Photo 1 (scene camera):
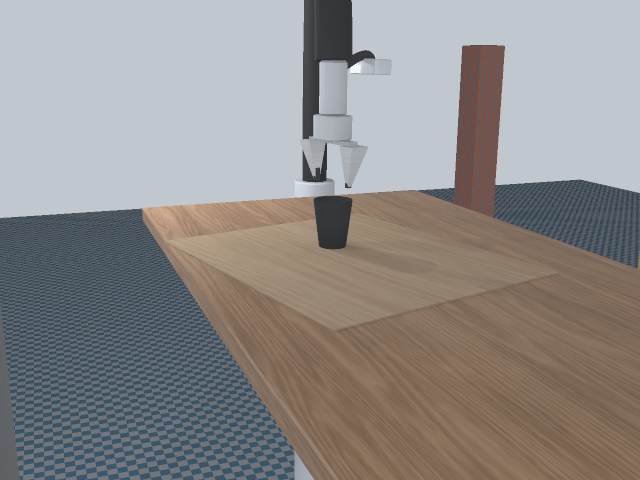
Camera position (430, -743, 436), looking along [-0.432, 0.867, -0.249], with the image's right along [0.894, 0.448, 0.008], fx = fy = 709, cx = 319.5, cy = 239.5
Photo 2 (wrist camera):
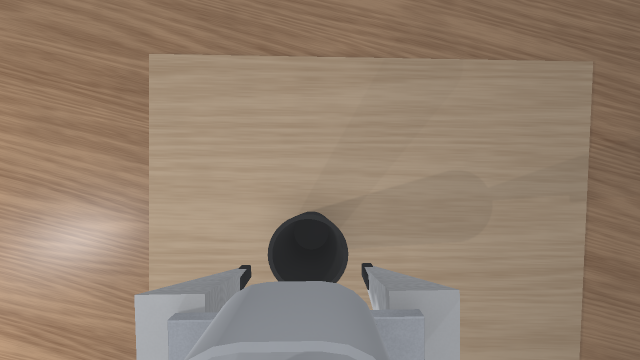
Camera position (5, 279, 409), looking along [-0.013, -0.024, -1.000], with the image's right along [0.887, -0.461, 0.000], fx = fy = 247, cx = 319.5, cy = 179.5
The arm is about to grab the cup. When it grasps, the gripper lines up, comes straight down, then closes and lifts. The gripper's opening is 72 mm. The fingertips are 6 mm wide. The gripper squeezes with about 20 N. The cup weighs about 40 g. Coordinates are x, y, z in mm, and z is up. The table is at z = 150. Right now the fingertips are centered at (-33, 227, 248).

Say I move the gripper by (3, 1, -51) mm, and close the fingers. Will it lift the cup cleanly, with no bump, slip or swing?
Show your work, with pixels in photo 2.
Open fingertips: (270, 245) and (354, 243)
Their height above the table: 48 mm
Way in: clear.
The fingers overlap it by 26 mm from their tips.
Width at the pads: 57 mm
Once gripped, the pads press on it head-on.
Weight: about 40 g
Center of mass: (310, 240), 1 mm horizontally from the middle of where it's gripped
The pads can hold that.
Answer: Yes.

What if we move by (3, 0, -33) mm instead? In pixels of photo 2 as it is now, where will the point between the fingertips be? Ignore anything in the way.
(312, 252)

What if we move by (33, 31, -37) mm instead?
(328, 199)

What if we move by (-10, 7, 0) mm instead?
(287, 267)

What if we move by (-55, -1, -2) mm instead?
(233, 308)

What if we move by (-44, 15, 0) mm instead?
(236, 281)

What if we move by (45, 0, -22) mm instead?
(361, 231)

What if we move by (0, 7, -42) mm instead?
(305, 243)

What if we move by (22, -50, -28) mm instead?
(363, 298)
